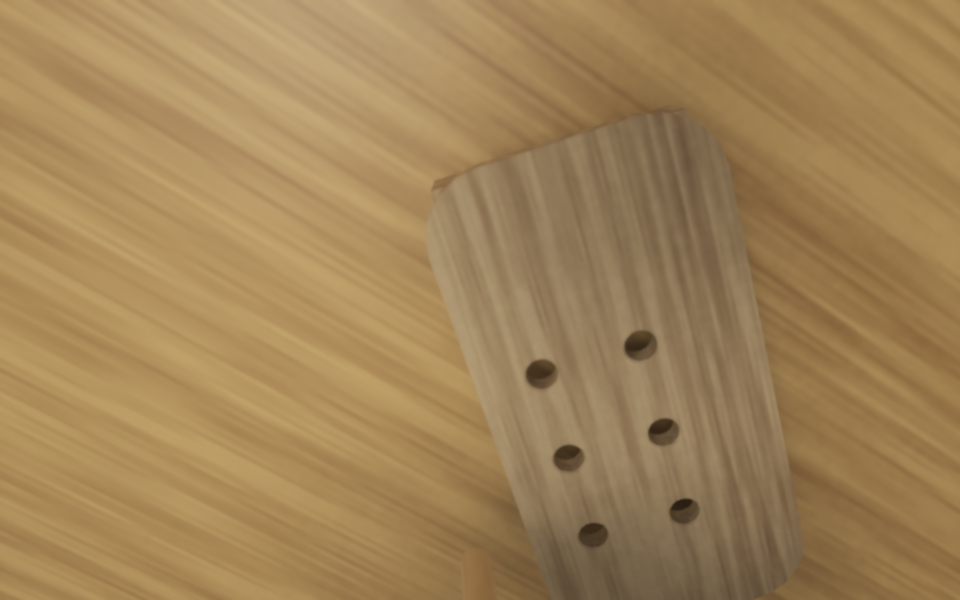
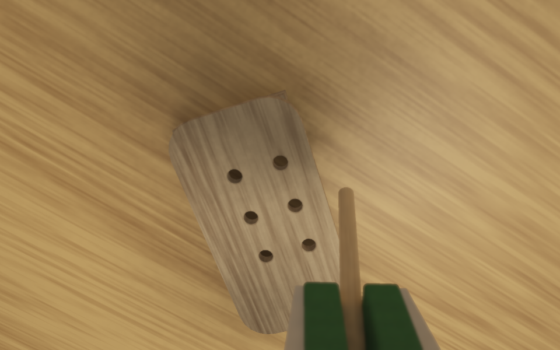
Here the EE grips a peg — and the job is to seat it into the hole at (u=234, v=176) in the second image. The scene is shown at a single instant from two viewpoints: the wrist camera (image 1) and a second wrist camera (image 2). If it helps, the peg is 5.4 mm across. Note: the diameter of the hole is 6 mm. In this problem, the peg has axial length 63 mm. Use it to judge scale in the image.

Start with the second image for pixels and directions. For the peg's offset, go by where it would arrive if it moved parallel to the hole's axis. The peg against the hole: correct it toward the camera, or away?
away
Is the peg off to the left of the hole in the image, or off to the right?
It's off to the right.
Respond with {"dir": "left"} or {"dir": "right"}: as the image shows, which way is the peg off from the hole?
{"dir": "right"}
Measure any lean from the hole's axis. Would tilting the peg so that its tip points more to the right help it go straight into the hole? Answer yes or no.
no
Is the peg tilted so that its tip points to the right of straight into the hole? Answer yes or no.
yes
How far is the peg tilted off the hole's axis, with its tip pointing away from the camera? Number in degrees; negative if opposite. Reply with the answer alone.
-13
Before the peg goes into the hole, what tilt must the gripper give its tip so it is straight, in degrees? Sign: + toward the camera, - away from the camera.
-13°
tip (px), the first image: (475, 562)
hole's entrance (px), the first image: (685, 512)
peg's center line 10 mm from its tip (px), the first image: (479, 592)
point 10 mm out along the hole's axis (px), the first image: (700, 546)
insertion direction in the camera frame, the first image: [0.00, -0.33, 0.94]
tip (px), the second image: (346, 193)
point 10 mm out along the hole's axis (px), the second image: (230, 186)
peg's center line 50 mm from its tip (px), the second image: (351, 315)
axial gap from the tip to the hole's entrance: 14 mm
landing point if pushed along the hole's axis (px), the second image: (342, 178)
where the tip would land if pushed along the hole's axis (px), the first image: (476, 511)
